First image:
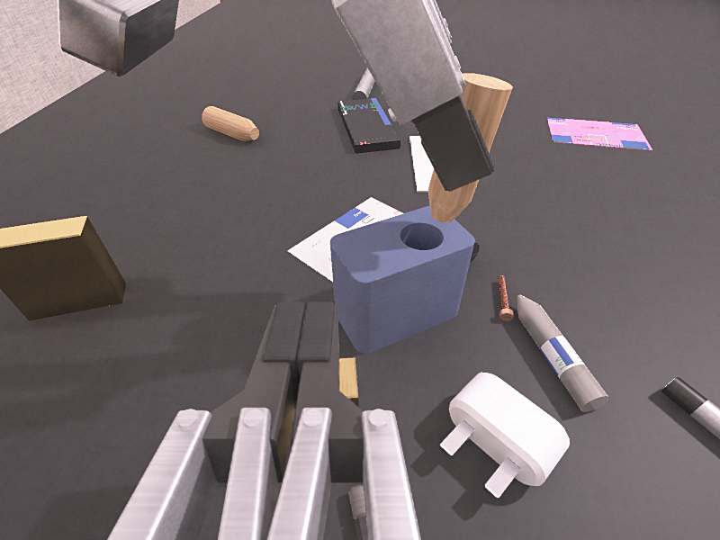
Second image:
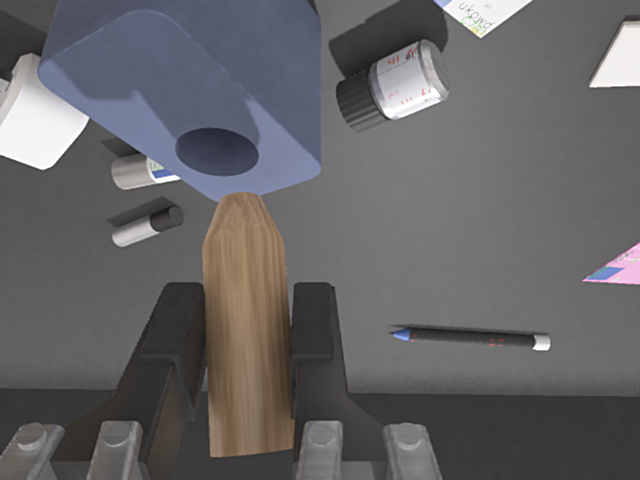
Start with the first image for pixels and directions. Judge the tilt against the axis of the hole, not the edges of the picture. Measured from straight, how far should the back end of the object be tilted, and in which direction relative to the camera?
7°, toward the camera
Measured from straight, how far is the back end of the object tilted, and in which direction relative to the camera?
7°, away from the camera
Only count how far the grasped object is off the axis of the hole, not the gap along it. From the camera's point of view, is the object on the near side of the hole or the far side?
The far side.
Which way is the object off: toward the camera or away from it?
Away from the camera, 6.6 mm.
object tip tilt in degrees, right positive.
-8
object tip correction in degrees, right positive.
8
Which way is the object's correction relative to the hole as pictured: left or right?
Left
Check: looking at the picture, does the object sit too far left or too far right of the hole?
Too far right
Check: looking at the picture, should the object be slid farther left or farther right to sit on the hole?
Farther left
